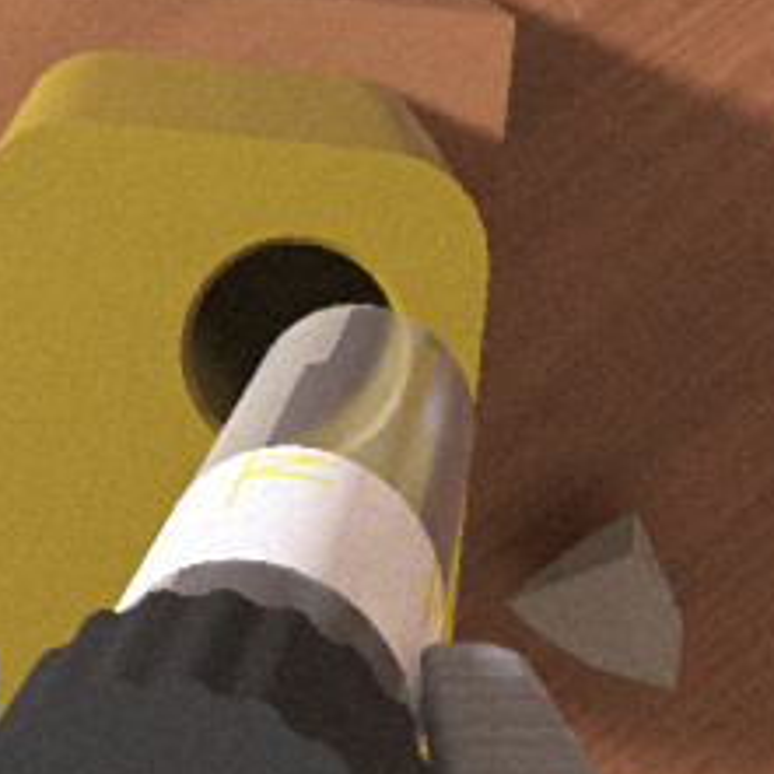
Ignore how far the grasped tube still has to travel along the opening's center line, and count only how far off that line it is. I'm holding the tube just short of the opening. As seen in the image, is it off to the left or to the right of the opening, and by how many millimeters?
To the right, 4.3 mm
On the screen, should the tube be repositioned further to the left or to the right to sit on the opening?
It should be repositioned further to the left.
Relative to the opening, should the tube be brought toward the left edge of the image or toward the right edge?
It should be brought toward the left edge.
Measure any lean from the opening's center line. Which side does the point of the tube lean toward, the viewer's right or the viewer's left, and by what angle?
The viewer's right, 11°
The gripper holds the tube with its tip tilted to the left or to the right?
The tip is tilted to the right.
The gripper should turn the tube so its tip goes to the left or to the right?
So the tip goes to the left.
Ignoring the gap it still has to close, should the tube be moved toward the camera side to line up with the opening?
No
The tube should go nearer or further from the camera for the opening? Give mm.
Further, 2.0 mm.
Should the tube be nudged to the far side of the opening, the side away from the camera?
Yes
